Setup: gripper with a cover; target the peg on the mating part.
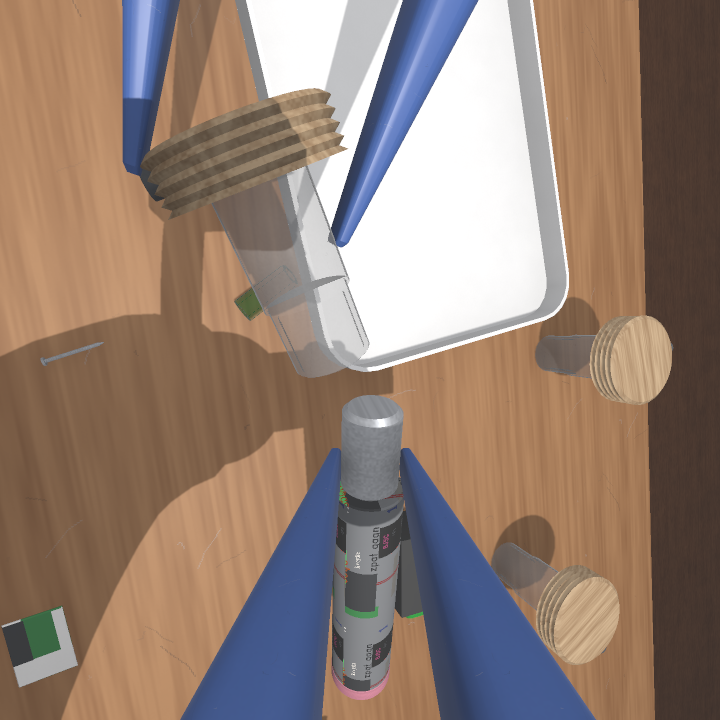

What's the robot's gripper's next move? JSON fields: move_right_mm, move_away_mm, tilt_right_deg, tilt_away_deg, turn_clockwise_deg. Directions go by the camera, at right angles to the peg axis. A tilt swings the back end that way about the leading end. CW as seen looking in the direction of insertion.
{"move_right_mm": 14.5, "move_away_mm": 1.5, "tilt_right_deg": 21, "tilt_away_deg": 5, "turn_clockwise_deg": 0}
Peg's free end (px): (372, 406)
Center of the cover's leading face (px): (332, 355)
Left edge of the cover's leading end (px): (296, 366)
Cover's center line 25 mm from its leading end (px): (303, 287)
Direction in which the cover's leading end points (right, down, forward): [0.33, 0.84, 0.43]
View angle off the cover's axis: 66°
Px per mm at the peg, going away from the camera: 1.3
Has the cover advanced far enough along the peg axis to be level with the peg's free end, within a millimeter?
No
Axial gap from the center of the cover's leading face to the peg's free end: 0.0198 m
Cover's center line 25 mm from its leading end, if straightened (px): (333, 281)
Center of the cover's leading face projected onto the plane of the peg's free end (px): (332, 407)
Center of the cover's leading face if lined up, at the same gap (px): (375, 355)
